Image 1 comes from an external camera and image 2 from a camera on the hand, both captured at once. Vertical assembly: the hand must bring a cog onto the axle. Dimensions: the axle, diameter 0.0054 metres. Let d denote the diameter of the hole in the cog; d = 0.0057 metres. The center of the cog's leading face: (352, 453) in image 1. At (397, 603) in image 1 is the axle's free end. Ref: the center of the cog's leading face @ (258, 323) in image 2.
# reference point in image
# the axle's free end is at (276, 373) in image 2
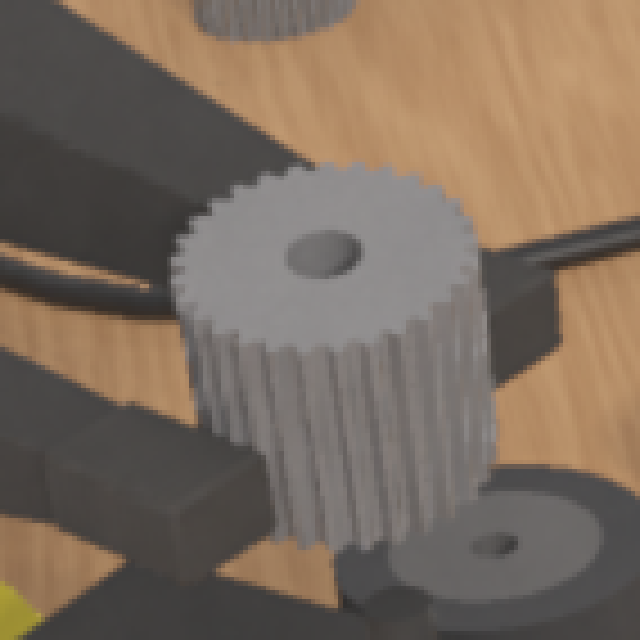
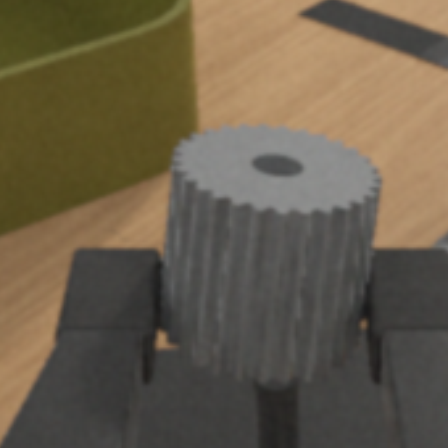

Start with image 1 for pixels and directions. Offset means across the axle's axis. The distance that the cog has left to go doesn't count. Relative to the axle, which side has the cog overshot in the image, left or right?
Left
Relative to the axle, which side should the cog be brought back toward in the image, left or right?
Right
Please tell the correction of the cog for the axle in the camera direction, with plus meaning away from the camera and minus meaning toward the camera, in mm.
-4.6 mm
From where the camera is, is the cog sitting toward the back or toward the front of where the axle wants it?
back
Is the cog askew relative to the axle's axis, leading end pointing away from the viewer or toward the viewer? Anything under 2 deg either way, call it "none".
away
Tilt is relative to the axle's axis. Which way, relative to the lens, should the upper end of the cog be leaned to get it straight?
Away from the lens
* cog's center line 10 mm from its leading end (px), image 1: (337, 350)
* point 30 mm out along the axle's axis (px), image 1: (348, 246)
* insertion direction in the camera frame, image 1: [0.10, 0.79, 0.60]
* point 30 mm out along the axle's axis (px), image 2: (269, 150)
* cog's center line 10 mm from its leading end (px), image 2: (268, 240)
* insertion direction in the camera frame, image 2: [0.03, 0.93, 0.35]
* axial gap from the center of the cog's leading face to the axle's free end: 10.9 mm
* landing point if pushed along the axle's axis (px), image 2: (261, 402)
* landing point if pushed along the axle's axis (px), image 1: (369, 577)
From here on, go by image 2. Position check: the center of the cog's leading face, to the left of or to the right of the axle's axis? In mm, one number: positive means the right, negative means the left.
-1.8
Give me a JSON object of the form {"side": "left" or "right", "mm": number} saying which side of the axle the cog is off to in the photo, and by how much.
{"side": "left", "mm": 1.8}
